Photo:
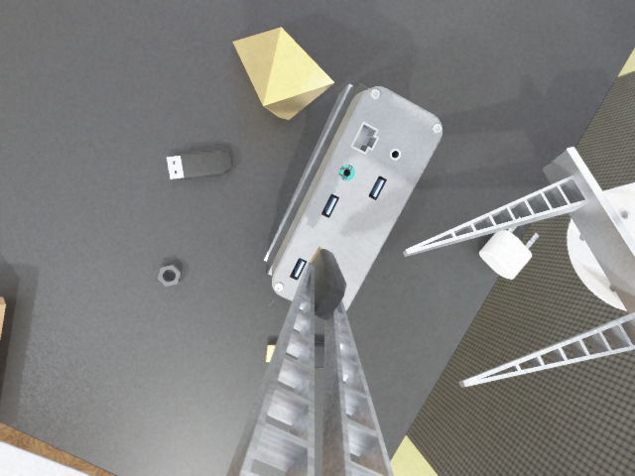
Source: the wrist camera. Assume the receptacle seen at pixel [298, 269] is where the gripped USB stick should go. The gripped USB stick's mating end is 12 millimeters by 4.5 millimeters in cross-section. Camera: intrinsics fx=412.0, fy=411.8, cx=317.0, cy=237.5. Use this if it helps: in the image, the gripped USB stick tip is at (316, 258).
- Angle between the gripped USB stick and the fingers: 11°
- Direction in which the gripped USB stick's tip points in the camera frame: [-0.09, -0.26, 0.96]
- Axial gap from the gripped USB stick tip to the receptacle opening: 26.3 mm
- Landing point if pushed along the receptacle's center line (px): (312, 243)
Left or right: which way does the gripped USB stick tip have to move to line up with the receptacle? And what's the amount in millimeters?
10.5 mm left
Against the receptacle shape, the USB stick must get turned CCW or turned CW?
CCW
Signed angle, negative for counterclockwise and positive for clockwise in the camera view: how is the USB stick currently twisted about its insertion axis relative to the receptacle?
5°
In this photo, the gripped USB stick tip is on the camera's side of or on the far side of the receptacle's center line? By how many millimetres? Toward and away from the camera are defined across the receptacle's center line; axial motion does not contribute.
13.0 mm to the camera's side
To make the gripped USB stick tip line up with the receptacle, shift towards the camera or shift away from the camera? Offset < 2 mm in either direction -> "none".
Away
